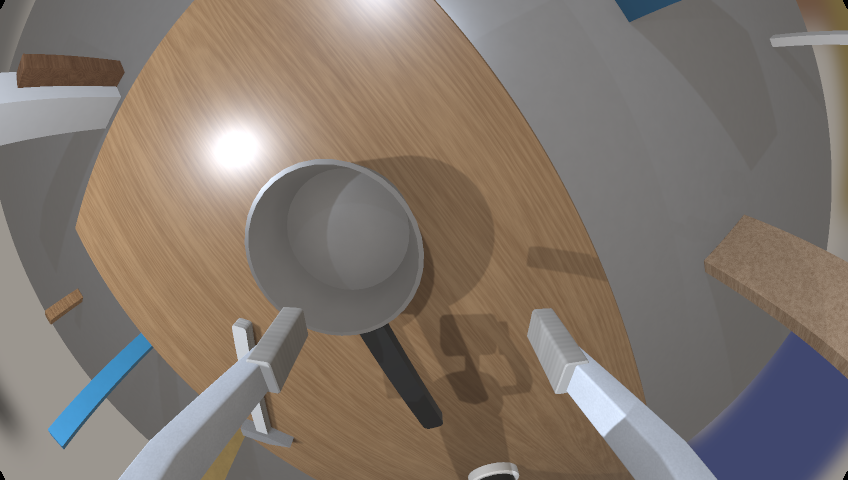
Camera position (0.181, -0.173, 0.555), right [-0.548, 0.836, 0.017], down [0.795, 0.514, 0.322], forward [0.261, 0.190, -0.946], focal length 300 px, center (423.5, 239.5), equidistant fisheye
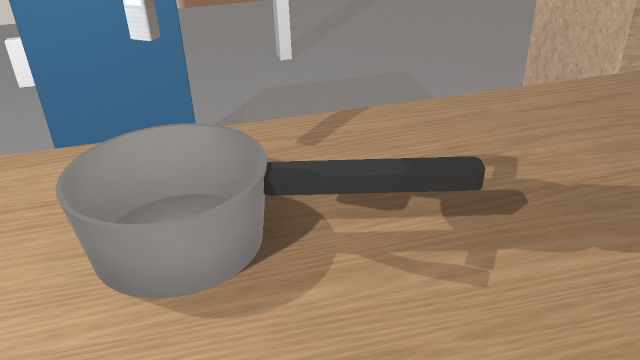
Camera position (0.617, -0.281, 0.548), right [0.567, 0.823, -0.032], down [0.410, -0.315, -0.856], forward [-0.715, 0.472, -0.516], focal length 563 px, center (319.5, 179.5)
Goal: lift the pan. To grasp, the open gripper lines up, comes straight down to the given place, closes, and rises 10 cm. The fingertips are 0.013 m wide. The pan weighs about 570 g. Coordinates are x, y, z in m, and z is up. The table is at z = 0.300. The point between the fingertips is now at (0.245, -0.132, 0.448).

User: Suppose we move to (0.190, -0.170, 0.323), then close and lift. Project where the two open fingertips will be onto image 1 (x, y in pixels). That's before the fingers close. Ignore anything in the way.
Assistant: (350, 154) and (480, 154)

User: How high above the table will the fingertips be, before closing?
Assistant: 0.023 m

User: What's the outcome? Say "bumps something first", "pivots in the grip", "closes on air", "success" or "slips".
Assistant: bumps something first

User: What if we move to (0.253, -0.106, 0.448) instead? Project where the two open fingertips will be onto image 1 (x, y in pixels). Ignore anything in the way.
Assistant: (347, 358) and (553, 353)

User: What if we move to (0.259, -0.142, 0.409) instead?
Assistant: (304, 292) and (479, 295)

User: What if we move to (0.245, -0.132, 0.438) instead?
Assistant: (312, 311) and (523, 312)
